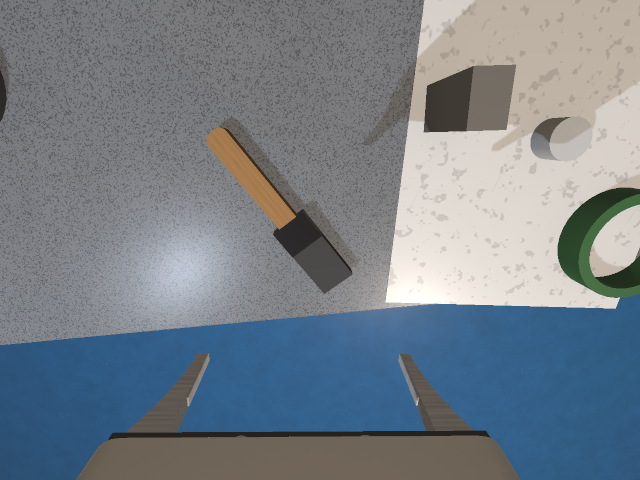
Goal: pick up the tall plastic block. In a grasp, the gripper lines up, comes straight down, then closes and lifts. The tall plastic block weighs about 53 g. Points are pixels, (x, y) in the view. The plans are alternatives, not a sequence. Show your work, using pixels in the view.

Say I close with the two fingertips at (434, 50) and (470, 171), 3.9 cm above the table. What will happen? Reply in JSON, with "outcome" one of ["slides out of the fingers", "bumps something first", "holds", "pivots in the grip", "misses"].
Way in: clear.
The fingers overlap it by 3.3 cm from their tips.
They meet a corner or a slope.
That's too steep for friction to hold.
Answer: {"outcome": "slides out of the fingers"}

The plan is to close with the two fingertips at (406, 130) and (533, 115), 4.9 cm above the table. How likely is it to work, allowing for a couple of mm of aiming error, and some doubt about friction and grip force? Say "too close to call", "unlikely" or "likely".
Way in: clear.
The fingers overlap it by 2.3 cm from their tips.
Width at the pads: 2.3 cm
Once gripped, the pads press on it head-on.
Weight: about 53 g
Center of mass: (461, 104), 1.2 cm horizontally from the middle of where it's gripped
The pads can hold that.
Answer: likely
